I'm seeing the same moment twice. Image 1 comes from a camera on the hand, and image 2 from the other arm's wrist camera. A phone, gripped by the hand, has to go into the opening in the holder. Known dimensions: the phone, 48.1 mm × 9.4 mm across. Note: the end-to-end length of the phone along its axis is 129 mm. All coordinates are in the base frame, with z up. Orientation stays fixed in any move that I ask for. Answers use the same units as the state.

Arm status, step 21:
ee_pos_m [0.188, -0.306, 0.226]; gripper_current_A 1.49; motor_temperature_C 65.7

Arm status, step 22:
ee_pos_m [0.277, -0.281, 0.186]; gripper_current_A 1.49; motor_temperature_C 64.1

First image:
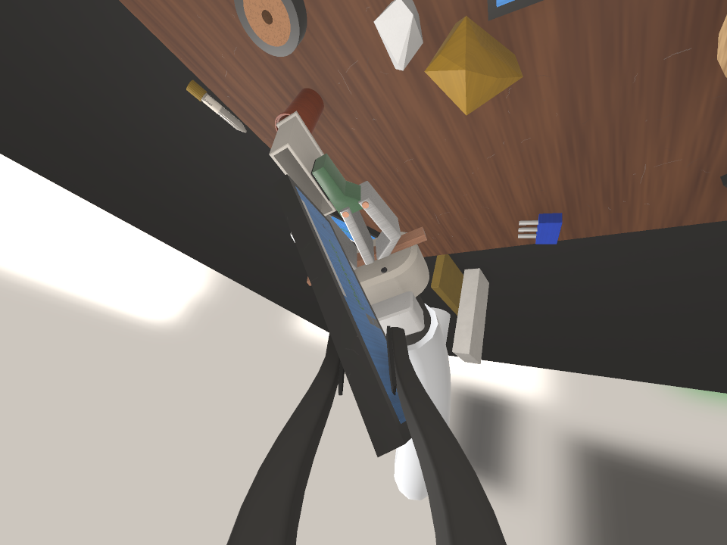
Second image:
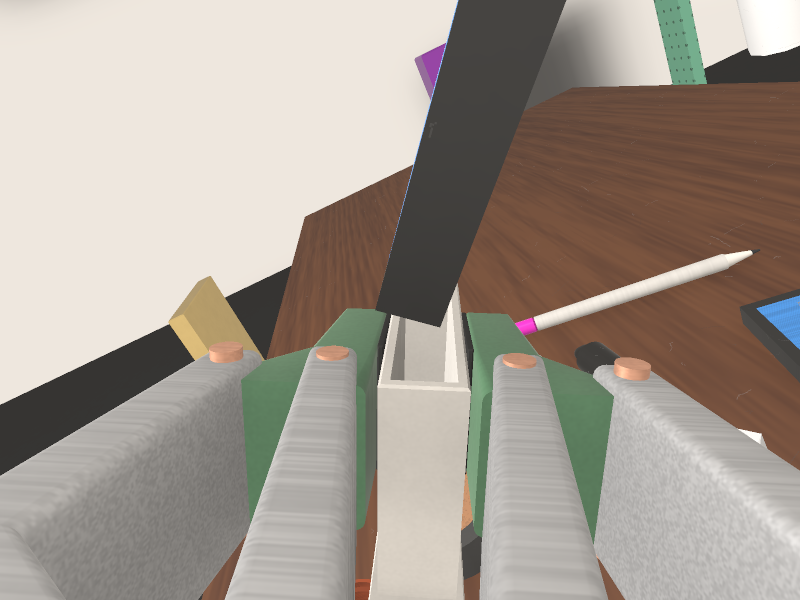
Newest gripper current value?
1.49 A

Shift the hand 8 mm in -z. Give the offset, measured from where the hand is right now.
[0.000, 0.000, -0.008]

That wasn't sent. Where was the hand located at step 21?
[0.188, -0.306, 0.226]
